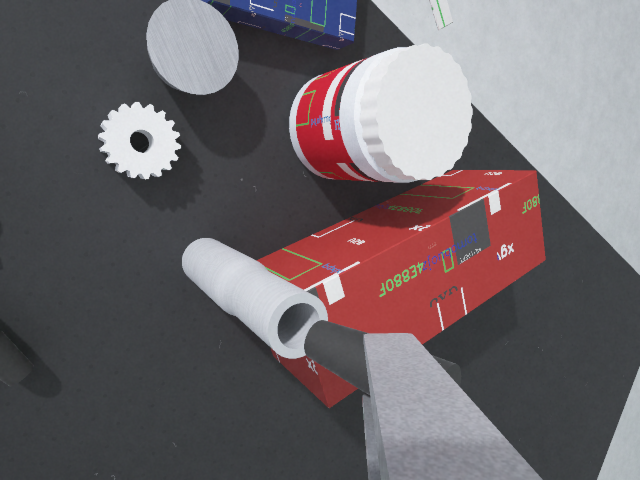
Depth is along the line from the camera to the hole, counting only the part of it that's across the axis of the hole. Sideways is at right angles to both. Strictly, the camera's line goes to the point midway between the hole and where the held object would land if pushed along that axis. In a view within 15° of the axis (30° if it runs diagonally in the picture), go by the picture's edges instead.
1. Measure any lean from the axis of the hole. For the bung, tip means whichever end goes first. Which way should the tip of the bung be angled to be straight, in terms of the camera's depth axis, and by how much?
Away from the camera, 16°

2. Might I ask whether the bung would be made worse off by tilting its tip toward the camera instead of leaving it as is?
Yes

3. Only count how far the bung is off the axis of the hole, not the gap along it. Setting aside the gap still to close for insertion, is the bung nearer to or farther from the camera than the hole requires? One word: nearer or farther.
nearer

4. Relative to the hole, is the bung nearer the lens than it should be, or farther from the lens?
Nearer
